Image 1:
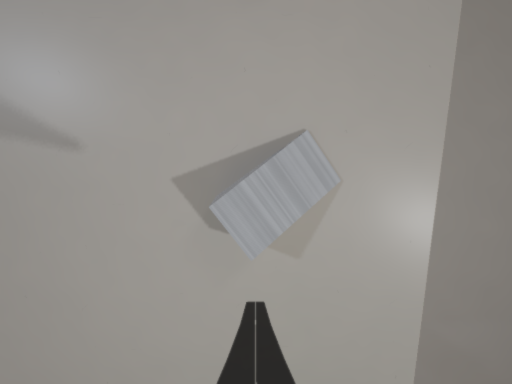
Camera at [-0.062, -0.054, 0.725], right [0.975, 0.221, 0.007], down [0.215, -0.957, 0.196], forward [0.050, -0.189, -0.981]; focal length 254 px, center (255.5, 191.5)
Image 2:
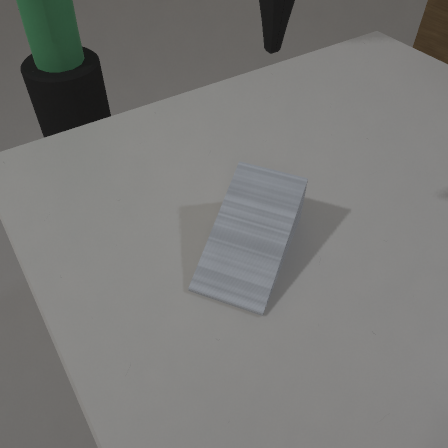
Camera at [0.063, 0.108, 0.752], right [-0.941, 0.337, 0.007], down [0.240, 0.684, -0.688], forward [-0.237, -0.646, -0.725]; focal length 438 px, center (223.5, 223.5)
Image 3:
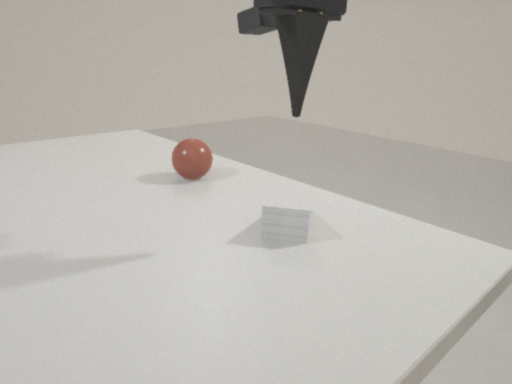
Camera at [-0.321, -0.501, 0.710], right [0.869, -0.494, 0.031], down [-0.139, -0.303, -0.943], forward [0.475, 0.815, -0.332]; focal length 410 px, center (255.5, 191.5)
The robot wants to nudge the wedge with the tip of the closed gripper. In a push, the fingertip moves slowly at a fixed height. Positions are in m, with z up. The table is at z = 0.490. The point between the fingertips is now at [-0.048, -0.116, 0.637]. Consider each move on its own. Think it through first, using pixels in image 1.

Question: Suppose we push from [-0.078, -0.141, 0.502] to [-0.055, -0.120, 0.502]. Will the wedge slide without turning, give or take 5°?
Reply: Center of mass: [265, 200]
Path: [216, 230] to [245, 214]
Looking along the push, its line passes 0.003 m right of the center of mass.
That leaves almost no lever to turn it.
Answer: Yes.

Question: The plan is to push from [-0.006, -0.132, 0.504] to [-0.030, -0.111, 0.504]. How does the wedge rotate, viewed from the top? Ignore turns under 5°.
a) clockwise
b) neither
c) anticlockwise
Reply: Center of mass: [265, 200]
Path: [294, 238] to [274, 211]
Looking along the push, its line passes 0.001 m right of the center of mass.
That leaves almost no lever to turn it.
Answer: b

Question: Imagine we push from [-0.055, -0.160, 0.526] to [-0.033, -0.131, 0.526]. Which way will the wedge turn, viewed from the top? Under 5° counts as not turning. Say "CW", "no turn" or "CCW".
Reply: Center of mass: [265, 200]
Path: [234, 267] to [267, 240]
Looking along the push, its line passes 0.023 m right of the center of mass.
Pushing on the right turns it counterclockwise.
Answer: CCW
